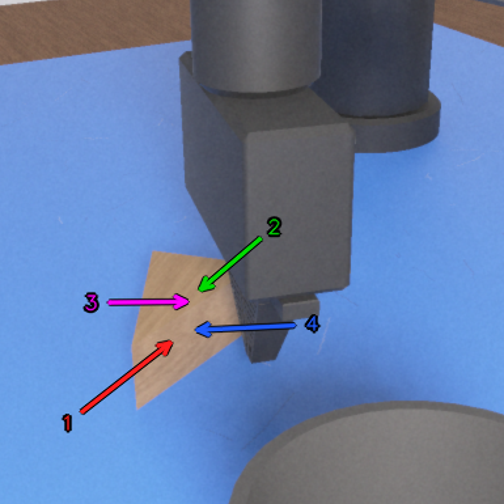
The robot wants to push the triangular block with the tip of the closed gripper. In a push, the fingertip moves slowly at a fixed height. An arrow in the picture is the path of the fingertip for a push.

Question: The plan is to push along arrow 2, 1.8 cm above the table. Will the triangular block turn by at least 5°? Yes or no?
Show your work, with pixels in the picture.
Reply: The push goes from [260, 239] to [201, 288].
In the picture, it goes mostly left.
The center of mass is at [184, 314]. Projected to the push's height, it's at [184, 304].
The push's line passes through the center of mass.
Pushing left, through the center of mass, slides it with almost no turn.
Answer: No
